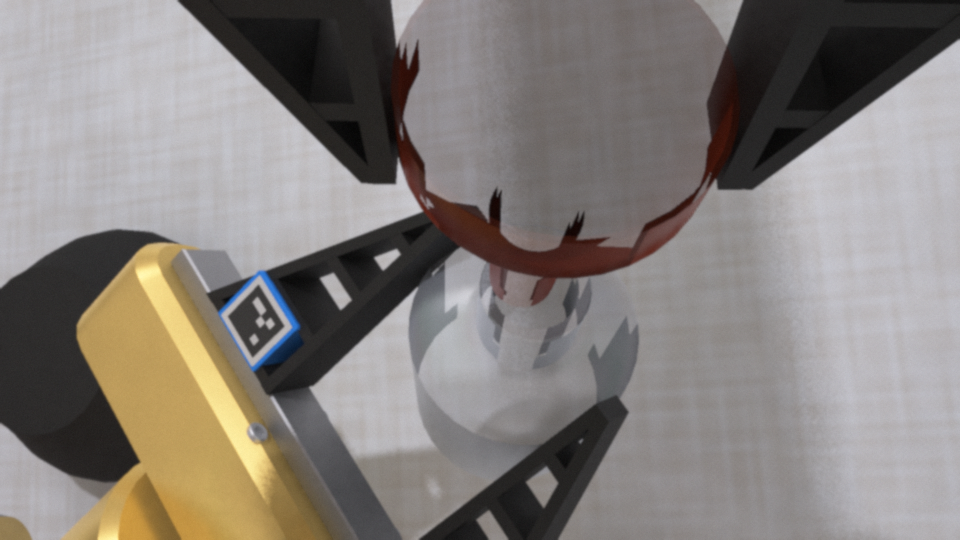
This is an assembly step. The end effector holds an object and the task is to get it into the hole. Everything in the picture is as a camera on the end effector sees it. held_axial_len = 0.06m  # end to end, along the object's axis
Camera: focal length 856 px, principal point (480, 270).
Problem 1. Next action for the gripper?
Shift the object 3.0 mm to the right and 2.9 mm further from the camera. Then push it straight in.
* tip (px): (521, 276)
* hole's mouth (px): (535, 287)
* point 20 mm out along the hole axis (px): (547, 245)
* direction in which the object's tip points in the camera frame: [-0.04, 0.37, 0.93]
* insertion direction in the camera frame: [-0.04, 0.37, 0.93]
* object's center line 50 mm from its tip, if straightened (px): (555, 128)
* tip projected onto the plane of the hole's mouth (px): (516, 297)
